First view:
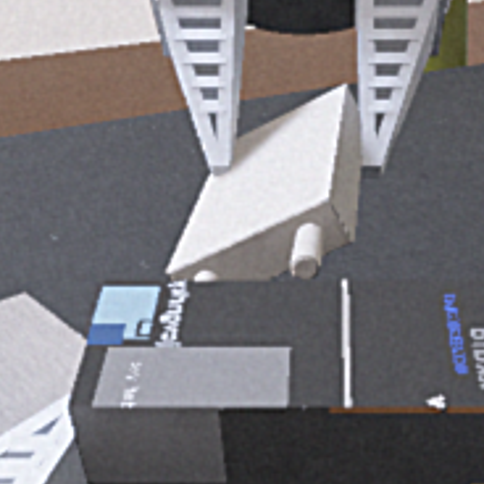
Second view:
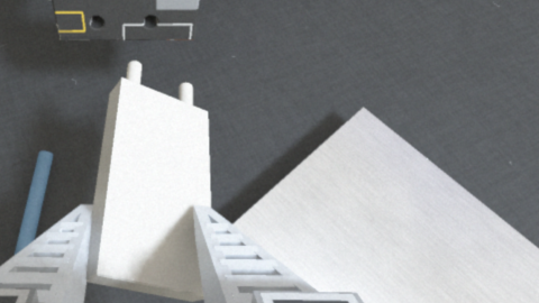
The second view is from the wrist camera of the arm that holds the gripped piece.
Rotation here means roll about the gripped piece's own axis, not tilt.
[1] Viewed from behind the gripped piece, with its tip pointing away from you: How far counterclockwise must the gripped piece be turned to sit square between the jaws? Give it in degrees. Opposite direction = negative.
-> 28
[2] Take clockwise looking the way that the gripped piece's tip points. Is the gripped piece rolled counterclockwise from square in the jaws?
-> no
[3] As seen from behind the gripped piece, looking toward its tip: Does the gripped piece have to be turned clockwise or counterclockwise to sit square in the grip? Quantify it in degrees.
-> counterclockwise, 28°
